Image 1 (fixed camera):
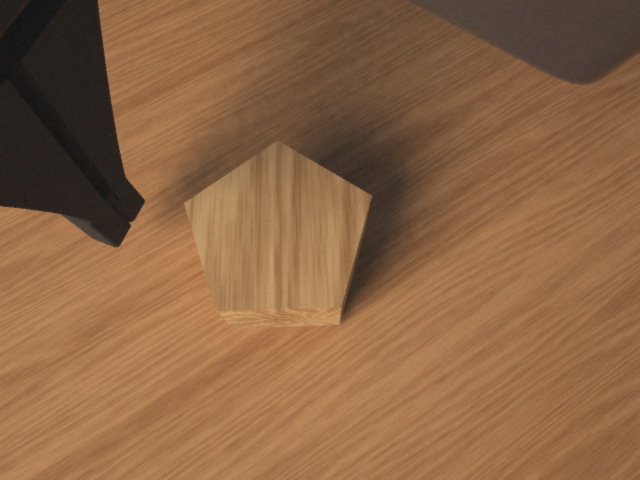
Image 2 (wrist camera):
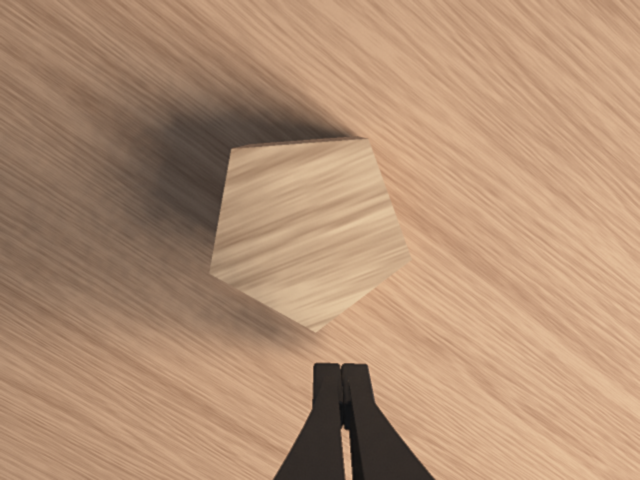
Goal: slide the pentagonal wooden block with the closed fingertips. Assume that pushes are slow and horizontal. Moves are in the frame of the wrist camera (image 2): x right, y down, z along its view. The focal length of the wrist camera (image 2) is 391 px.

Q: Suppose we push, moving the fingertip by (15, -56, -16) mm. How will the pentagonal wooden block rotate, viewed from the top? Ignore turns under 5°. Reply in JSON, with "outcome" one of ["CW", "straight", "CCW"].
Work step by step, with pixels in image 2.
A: The push goes from (340, 375) to (386, 230).
In image 2, it goes mostly up.
The center of mass is at (308, 222).
The push's line passes right of the center of mass.
Pushing up, right of the center of mass, turns it counterclockwise.
Answer: {"outcome": "CCW"}

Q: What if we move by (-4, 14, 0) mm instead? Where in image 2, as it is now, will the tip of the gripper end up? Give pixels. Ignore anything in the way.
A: (331, 412)

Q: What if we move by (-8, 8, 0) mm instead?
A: (319, 397)
